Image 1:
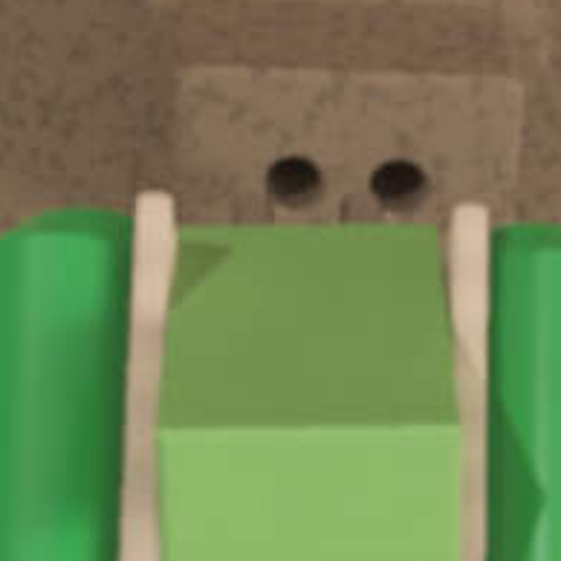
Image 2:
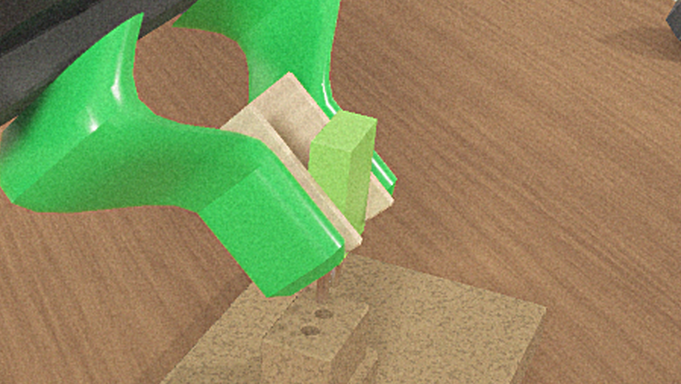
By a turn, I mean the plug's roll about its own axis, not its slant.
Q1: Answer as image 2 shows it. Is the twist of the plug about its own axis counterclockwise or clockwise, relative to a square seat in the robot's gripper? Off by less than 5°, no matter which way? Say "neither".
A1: neither
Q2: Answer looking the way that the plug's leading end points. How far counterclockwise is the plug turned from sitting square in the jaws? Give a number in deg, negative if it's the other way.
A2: +2
